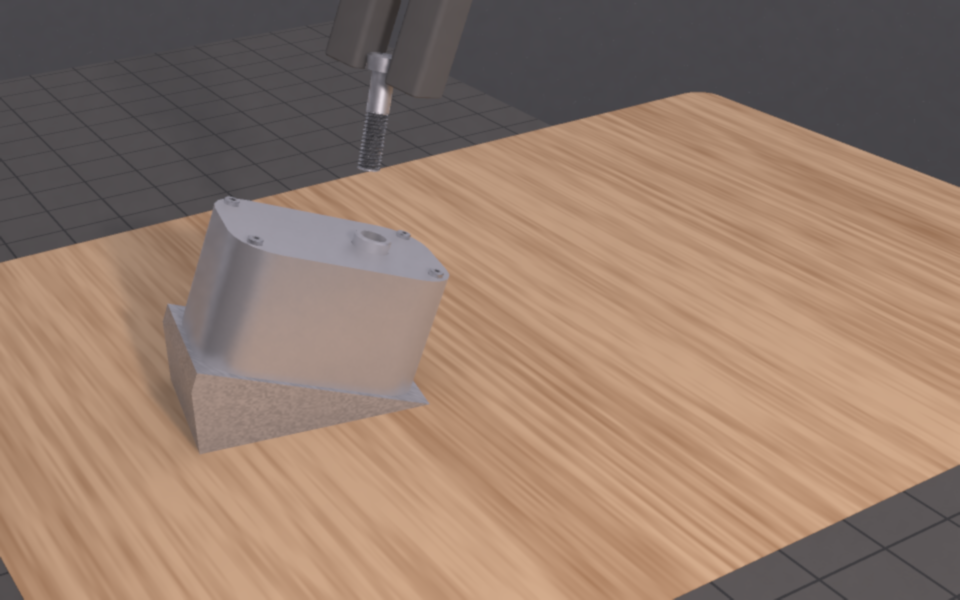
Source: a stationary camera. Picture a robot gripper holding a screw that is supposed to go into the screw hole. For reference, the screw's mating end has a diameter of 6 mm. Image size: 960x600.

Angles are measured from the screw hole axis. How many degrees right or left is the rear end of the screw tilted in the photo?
9° left.
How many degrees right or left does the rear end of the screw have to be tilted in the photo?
9° right.
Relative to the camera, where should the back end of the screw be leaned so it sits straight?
Toward the camera
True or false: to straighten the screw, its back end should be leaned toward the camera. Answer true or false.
true
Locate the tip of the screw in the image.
(368, 169)
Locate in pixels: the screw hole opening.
(373, 236)
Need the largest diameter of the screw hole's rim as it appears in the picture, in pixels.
27 px
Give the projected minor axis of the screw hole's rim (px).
8 px
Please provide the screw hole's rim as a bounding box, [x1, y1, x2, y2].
[360, 230, 386, 242]
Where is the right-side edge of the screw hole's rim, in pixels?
(386, 240)
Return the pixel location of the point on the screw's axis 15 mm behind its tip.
(377, 111)
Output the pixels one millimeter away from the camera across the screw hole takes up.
1.1
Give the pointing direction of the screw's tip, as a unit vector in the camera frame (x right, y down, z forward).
[-0.17, 0.96, 0.23]
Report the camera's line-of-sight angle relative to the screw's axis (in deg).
82 degrees
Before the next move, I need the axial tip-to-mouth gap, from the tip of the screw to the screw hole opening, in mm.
16 mm
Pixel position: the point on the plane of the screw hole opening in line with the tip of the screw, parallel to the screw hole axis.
(349, 228)
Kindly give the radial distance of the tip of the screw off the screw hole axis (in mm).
6 mm
